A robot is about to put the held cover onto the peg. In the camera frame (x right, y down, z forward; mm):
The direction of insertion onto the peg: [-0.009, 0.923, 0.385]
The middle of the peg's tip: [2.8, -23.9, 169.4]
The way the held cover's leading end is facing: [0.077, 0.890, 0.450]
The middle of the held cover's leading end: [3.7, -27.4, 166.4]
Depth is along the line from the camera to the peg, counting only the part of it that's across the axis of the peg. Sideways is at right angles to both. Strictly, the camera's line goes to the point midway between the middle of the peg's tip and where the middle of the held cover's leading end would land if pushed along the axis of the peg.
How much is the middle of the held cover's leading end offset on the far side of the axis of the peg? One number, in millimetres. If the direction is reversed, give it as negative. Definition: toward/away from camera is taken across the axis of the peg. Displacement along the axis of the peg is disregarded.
-1.5

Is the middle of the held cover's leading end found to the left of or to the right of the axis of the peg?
Right

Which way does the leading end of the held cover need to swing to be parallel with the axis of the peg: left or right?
Left

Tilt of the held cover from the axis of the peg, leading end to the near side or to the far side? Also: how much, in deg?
Far side, 4.3°
